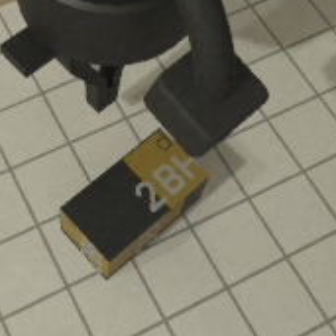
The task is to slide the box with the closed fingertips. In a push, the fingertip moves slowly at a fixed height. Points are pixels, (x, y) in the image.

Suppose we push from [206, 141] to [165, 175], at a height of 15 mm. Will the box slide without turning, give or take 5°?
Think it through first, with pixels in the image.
In the image, it goes mostly left.
The center of mass is at [133, 203].
The push's line passes through the center of mass.
Pushing left, through the center of mass, slides it with almost no turn.
Answer: Yes.
